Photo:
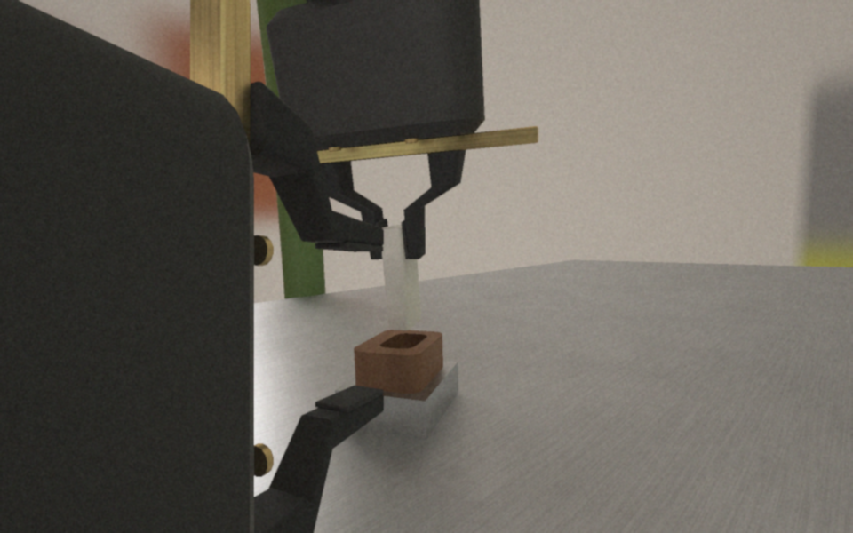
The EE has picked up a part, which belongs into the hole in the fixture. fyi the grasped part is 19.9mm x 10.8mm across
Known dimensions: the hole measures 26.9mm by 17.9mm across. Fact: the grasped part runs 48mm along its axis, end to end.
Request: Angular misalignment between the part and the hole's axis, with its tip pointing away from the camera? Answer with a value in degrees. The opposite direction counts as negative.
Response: 6

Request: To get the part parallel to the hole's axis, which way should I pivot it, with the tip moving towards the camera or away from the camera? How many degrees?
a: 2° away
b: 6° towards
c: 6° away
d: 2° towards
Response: b

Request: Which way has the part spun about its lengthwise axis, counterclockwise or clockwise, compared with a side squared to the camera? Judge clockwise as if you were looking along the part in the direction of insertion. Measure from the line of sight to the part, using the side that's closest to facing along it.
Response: clockwise

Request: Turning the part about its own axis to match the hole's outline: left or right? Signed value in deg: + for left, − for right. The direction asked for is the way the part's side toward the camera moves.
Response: 1

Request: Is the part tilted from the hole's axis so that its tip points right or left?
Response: right
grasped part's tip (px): [405, 323]
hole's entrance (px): [404, 340]
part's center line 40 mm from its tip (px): [399, 242]
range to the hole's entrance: 19.3 cm
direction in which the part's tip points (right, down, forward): [0.07, 0.98, 0.20]
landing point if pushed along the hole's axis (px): [406, 340]
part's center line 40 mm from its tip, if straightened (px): [402, 242]
